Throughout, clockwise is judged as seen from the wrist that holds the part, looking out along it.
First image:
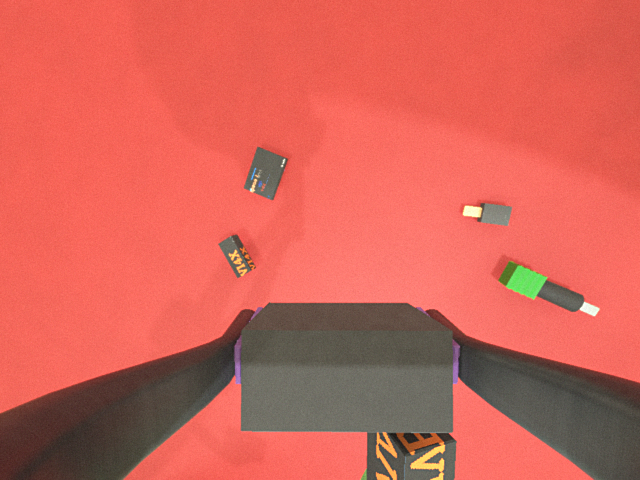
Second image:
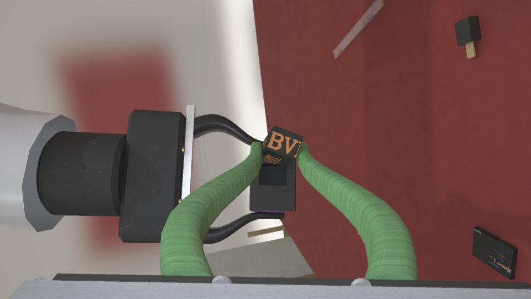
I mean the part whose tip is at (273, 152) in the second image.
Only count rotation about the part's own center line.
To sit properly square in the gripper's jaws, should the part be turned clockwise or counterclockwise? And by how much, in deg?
counterclockwise, 19°

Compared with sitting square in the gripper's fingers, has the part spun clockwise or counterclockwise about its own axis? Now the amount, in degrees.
clockwise, 19°
